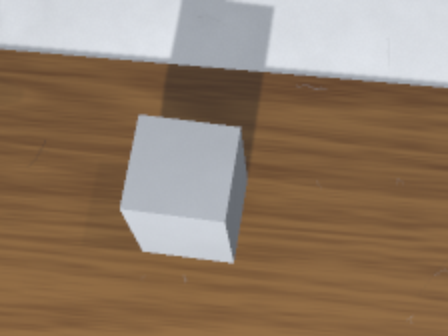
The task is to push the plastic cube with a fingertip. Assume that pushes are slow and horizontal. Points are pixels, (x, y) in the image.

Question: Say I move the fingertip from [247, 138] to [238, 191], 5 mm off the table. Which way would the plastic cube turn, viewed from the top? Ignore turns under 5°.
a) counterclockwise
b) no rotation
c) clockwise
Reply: c
